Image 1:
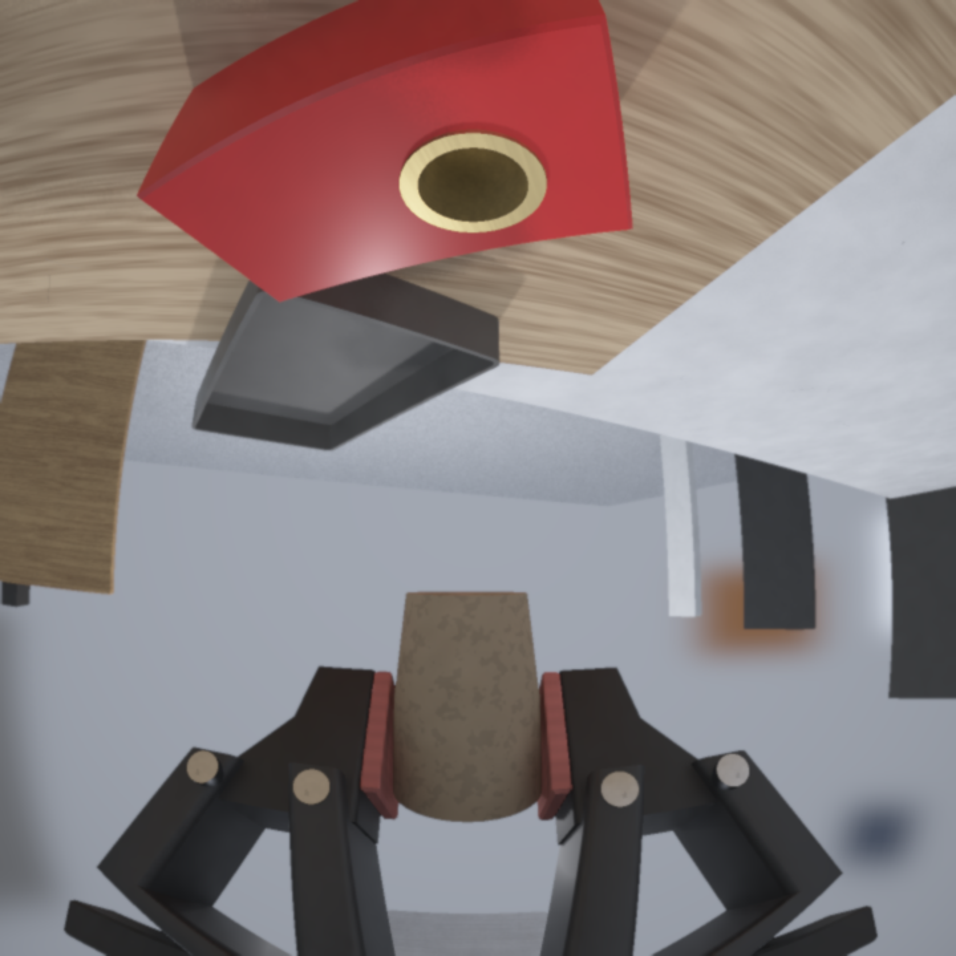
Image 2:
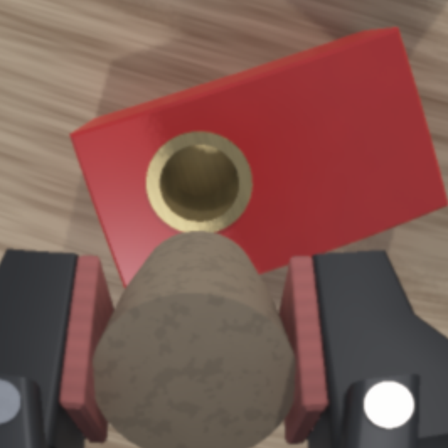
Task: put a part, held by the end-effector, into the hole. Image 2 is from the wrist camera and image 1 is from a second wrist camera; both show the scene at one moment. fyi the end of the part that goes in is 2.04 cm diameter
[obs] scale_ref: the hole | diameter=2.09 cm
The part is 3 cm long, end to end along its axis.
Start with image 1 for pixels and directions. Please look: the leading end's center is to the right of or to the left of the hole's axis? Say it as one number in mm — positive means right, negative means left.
-0.8
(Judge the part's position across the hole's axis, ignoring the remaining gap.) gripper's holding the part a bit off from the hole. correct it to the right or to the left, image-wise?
to the right
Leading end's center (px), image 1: (466, 593)
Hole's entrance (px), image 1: (473, 187)
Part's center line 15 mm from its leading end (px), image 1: (466, 696)
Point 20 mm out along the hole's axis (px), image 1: (472, 269)
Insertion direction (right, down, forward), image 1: [0.00, -0.98, 0.20]
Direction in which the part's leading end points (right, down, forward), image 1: [0.00, -0.98, 0.20]
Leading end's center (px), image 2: (198, 283)
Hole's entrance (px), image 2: (199, 183)
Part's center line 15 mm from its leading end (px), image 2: (196, 326)
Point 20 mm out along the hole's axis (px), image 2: (198, 202)
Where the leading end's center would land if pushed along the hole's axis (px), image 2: (202, 182)
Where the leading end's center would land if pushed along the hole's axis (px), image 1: (468, 189)
